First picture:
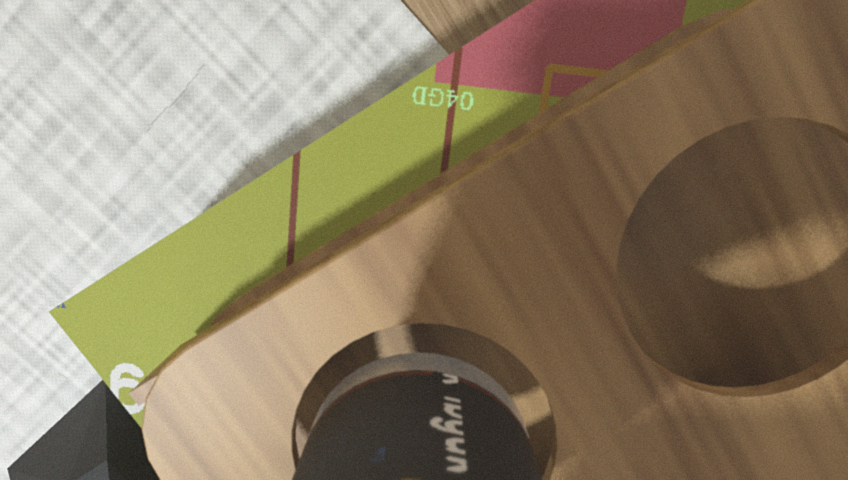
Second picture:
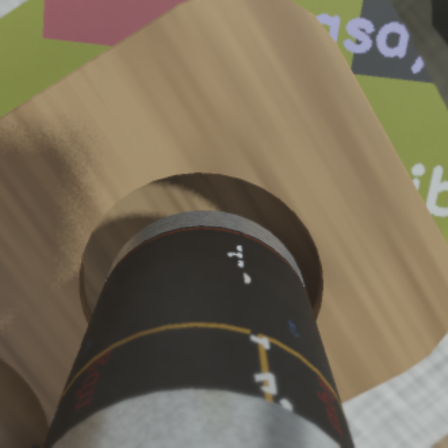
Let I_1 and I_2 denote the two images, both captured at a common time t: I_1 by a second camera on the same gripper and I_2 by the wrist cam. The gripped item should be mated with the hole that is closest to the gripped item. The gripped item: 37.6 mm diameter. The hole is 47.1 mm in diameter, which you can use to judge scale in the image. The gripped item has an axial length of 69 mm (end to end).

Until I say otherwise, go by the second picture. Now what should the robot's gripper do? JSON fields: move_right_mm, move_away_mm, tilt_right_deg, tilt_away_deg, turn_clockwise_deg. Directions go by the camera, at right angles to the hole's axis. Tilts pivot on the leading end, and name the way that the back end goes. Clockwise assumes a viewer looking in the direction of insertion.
{"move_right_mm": -0.8, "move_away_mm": -1.0, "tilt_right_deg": 0, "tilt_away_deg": 0, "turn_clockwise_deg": 0}
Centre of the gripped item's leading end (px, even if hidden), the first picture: (419,448)
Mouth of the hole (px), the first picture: (423,448)
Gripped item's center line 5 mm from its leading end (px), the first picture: (418,465)
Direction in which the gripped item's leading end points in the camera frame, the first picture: [0.01, -0.23, 0.97]
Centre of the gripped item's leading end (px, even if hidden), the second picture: (204,298)
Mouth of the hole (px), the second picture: (200,289)
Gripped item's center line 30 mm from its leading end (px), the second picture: (200,424)
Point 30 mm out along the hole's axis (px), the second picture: (195,408)
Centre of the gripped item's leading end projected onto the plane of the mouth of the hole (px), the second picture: (204,293)
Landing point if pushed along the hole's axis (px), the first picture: (419,443)
